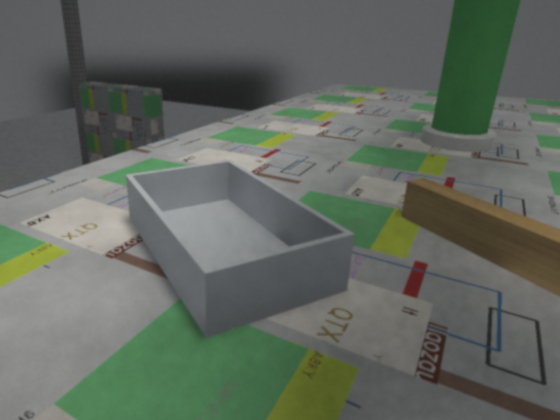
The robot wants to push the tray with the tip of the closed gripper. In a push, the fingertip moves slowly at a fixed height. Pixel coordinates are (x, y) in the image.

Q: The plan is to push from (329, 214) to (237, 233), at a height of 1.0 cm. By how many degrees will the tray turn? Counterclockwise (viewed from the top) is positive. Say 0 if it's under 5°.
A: 0

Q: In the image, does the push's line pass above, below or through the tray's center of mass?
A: Through it

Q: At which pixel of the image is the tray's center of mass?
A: (221, 232)

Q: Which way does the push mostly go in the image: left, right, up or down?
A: left
